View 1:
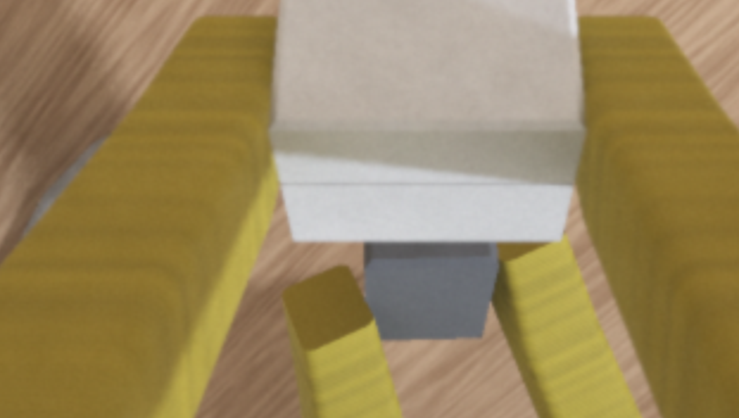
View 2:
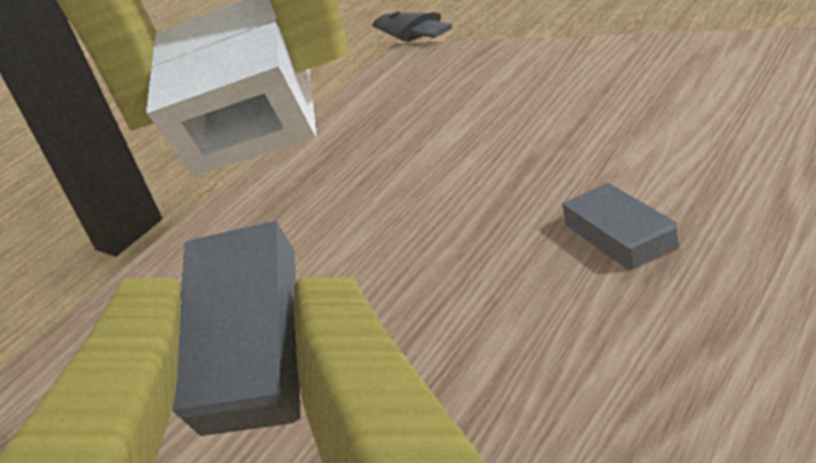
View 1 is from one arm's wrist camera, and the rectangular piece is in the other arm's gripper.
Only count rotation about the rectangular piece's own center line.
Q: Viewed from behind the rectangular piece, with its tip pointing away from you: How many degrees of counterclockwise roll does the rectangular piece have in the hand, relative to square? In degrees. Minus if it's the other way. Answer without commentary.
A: 22

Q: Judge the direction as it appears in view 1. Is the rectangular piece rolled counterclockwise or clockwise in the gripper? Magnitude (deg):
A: Clockwise, 22°

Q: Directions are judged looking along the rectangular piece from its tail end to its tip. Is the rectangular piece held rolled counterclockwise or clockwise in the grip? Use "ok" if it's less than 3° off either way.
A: Counterclockwise

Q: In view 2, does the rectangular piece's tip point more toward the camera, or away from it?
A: Away

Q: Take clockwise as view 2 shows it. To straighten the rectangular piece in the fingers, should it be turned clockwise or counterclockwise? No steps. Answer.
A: Clockwise
